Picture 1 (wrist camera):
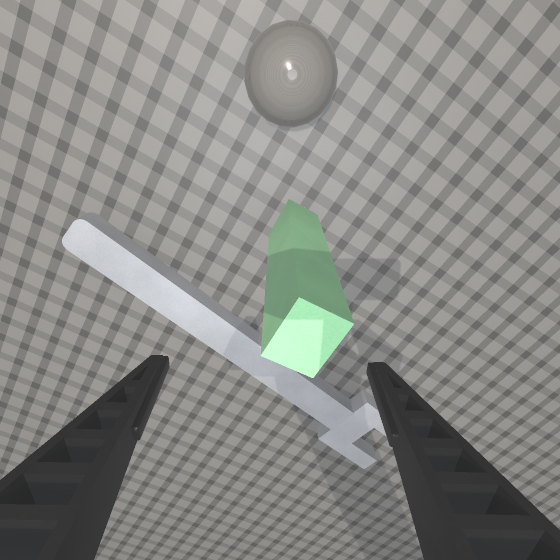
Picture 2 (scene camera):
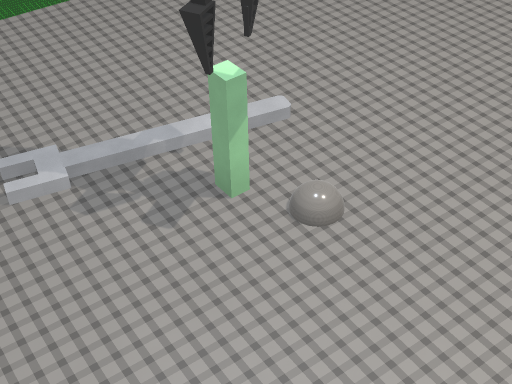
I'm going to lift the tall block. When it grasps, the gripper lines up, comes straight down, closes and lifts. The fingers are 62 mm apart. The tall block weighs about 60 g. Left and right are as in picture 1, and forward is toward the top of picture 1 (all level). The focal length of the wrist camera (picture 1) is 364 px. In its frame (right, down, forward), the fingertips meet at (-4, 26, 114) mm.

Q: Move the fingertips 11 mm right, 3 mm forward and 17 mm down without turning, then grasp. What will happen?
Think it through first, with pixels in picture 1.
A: Open fingertips: (212, 322) and (387, 328)
Their height above the table: 115 mm
Way in: clear.
The fingers overlap it by 9 mm from their tips.
Width at the pads: 24 mm
Once gripped, the pads press on it about 20° from head-on.
Weight: about 60 g
Center of mass: (297, 264), 1 mm horizontally from the middle of where it's gripped
The pads can hold that.
Answer: It's held firmly, and lifts cleanly.
